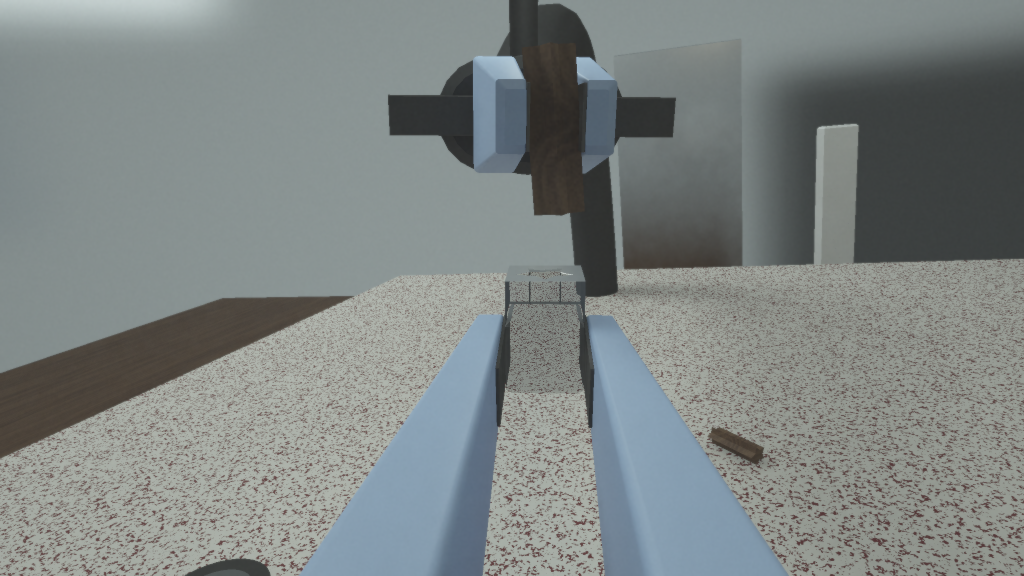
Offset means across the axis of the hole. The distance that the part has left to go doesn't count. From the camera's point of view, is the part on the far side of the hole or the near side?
The near side
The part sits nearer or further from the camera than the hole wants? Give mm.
Nearer, 7 mm.
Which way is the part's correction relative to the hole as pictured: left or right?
Left
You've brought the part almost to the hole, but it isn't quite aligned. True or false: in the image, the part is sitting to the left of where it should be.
False
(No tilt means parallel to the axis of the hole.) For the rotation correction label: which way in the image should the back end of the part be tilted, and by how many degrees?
Right, 4°
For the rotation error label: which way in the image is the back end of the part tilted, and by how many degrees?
Left, 4°
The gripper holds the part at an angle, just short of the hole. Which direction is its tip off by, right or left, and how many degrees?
Right, 4 degrees
